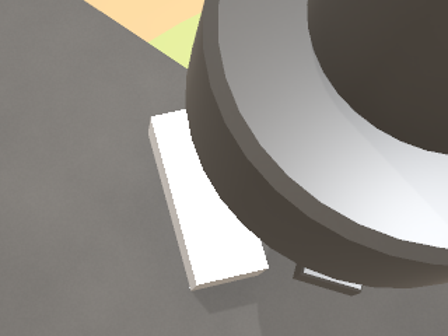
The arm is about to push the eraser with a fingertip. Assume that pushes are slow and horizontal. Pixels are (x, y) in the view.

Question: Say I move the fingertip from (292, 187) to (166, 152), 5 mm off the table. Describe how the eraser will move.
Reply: It slides, and turns counterclockwise by about 40° (seen from above).
